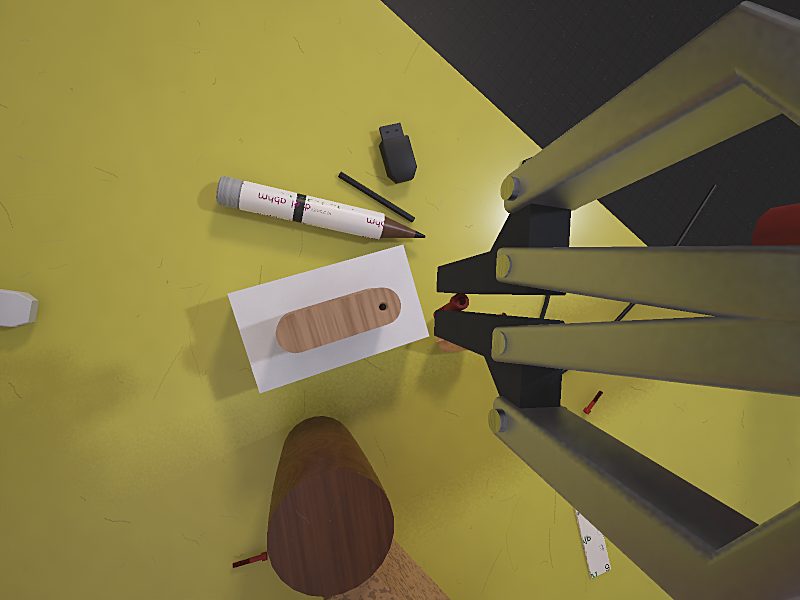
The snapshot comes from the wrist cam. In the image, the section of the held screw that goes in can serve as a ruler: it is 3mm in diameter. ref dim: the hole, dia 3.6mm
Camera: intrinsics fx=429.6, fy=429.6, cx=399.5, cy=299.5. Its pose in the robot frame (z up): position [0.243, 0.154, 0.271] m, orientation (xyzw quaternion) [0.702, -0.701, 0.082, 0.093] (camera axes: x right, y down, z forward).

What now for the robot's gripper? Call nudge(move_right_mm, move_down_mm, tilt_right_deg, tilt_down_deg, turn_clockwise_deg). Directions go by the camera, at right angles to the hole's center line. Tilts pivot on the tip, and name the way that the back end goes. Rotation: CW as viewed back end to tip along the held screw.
nudge(-0.4, 0.0, -1, 14, 0)

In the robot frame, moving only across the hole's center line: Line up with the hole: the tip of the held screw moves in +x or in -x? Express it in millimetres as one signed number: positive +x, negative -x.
0

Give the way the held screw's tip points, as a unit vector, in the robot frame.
[-0.25, 0.01, -0.97]

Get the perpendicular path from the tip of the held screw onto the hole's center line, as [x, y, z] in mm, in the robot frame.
[0.0, 0.4, 0.0]
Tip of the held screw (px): (437,315)
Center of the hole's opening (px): (382,307)
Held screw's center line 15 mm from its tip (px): (455,304)
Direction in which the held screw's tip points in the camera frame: [-0.25, 0.23, 0.94]
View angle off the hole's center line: 12 degrees

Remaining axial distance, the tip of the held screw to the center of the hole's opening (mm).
Unclear when looking along the axis: probably 70 to 92 mm. A look from the side would settle it.
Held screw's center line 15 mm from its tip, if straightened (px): (455,317)
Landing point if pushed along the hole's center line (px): (383,307)
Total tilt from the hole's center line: 14 degrees
